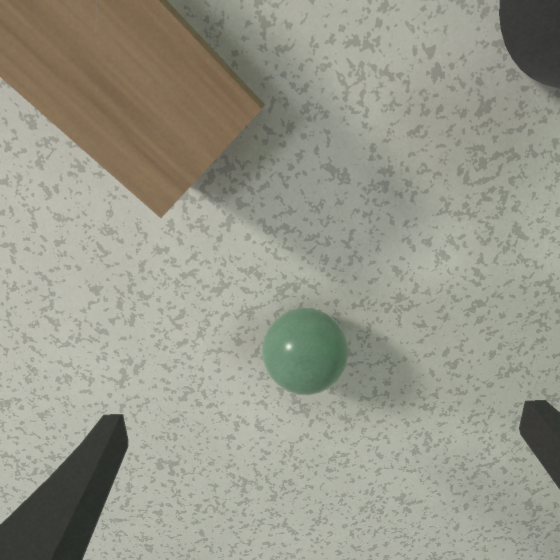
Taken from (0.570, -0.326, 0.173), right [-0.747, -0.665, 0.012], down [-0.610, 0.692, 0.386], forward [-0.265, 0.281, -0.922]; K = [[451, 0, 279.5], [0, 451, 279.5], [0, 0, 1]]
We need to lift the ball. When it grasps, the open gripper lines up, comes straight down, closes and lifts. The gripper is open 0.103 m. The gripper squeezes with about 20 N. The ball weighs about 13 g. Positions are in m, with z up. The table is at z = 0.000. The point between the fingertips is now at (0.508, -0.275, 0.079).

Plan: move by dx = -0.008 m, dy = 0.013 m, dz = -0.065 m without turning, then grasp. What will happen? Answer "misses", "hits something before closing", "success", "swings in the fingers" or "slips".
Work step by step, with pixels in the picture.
Open fingertips: (172, 347) and (426, 339)
Their height above the table: 0.014 m
Way in: clear.
The fingers overlap it by 0.020 m from their tips.
Width at the pads: 0.034 m
Once gripped, the pads press on it head-on.
Weight: about 13 g
Center of mass: (304, 350), 0.002 m horizontally from the middle of where it's gripped
The pads can hold that.
Answer: success

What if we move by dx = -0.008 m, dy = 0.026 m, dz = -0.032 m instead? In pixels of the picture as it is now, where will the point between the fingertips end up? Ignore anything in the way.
(279, 416)

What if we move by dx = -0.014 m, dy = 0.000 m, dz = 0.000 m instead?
(360, 448)

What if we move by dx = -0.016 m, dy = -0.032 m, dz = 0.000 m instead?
(458, 376)

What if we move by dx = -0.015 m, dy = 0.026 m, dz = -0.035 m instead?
(292, 420)

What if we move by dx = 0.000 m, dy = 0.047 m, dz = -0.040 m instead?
(225, 424)
